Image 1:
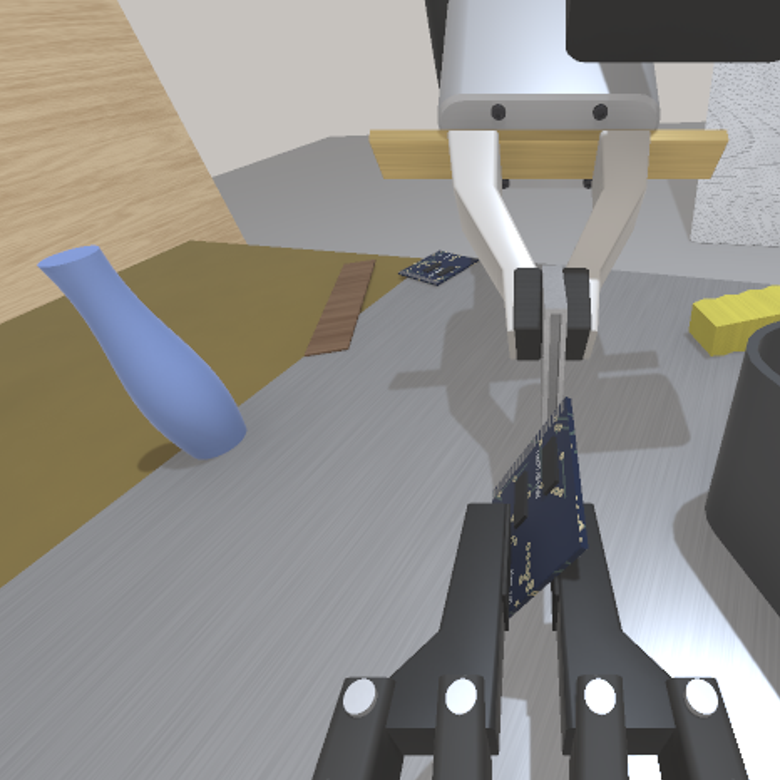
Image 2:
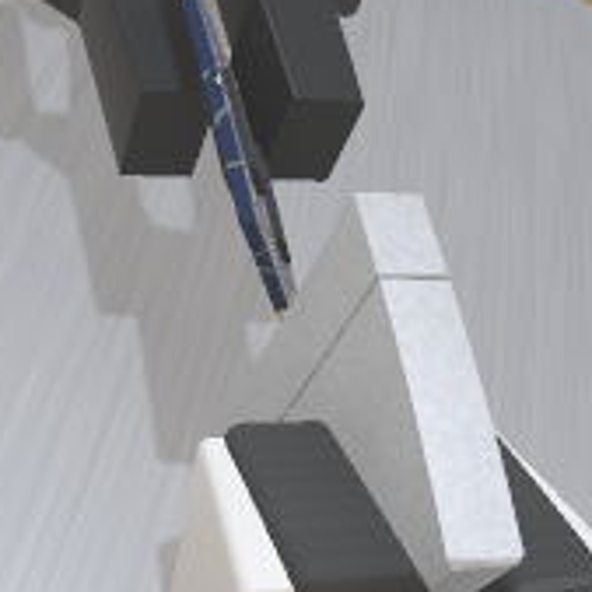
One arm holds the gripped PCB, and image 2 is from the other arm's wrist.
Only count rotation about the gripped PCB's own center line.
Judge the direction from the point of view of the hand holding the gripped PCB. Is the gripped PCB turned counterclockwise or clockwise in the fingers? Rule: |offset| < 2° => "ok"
Clockwise

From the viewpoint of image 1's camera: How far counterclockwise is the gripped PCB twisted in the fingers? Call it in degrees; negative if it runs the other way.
-29.1
